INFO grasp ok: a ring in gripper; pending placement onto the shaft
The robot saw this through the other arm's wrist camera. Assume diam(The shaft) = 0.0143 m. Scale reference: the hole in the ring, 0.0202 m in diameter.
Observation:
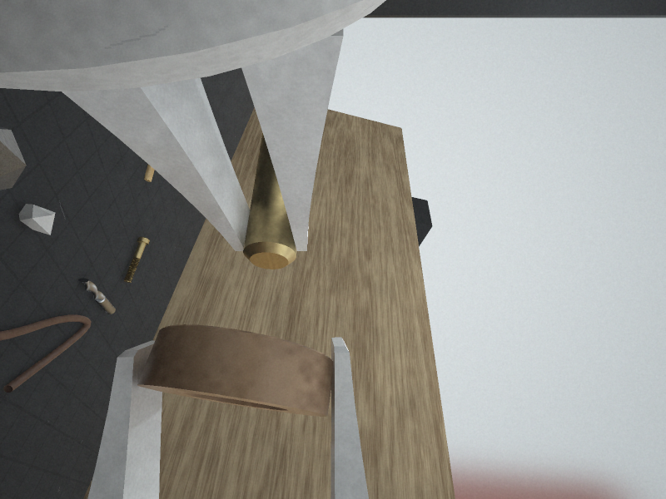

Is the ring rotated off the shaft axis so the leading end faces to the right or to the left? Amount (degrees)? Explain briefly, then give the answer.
Leading end at (250, 350)
10 mm back along its center line: (236, 403)
If it were straight, that would be at (243, 403)
The difference has a component of 6.9 px to the left
At about 5.33 px/mm, that's 6.9 / 5.33 = 1.3 mm
Its rear end leans asin(1.3 / 10) = 7° that way, so its leading end points to the right
Answer: Right, 7°
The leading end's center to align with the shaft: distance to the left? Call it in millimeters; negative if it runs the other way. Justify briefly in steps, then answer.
Leading end at (250, 350), shaft at (269, 261)
Gap along the axis ≈ 25.4 mm
Pushed straight on, it lands at (263, 244)
Its miss has a component of 7.3 px to the left
Scale that way ≈ 3.97 px/mm
Offset = 7.3 / 3.97 = 1.8 mm
Answer: -1.8
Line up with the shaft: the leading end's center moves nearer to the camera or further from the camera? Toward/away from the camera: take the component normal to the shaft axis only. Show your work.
Leading end at (250, 350), shaft at (269, 261)
Gap along the axis ≈ 25.4 mm
Pushed straight on, it lands at (263, 244)
Its miss has a component of 15.9 px nearer to the camera
Scale that way ≈ 1.77 px/mm
Offset = 15.9 / 1.77 = 9.0 mm
Answer: Further
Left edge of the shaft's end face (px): (249, 259)
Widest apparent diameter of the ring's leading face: 178 px
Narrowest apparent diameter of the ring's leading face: 31 px
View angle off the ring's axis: 81°
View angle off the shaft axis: 64°
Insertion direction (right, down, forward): [0.00, -0.87, 0.50]
